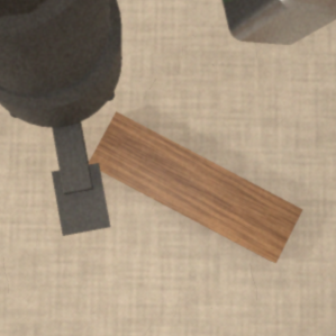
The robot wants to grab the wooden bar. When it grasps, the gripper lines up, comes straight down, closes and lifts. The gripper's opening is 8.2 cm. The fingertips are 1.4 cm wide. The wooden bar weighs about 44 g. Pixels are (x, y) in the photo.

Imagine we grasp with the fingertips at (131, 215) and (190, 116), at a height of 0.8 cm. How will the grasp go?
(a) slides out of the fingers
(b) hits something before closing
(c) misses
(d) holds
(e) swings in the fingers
d
